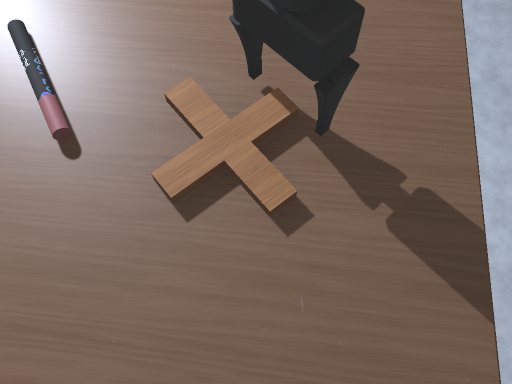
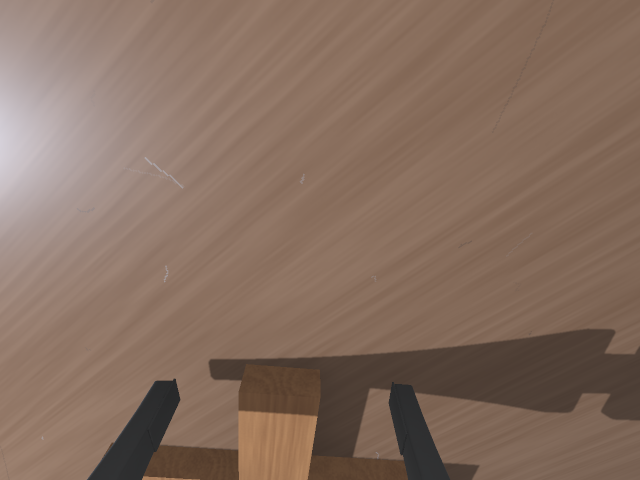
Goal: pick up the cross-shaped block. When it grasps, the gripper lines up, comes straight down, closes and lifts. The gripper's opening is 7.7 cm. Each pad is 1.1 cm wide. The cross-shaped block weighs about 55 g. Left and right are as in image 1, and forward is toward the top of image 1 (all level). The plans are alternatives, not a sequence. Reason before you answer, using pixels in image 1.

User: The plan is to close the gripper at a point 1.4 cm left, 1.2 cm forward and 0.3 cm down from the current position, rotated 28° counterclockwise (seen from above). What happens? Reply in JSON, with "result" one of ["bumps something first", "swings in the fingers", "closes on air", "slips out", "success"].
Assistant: Open fingertips: [231, 82] and [312, 103]
Their height above the table: 0.6 cm
Way in: clear.
The fingers overlap it by 0.7 cm from their tips.
They meet a corner or a slope.
That's too steep for friction to hold.
Answer: {"result": "slips out"}

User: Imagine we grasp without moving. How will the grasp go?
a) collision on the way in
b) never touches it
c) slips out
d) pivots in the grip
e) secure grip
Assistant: Open fingertips: [257, 77] and [319, 128]
Their height above the table: 0.9 cm
Way in: clear.
The fingers overlap it by 0.3 cm from their tips.
Width at the pads: 2.9 cm
Once gripped, the pads press on it head-on.
Weight: about 55 g
Center of mass: [227, 143], 6.6 cm horizontally from the middle of where it's gripped
The pads can hold that.
Answer: e
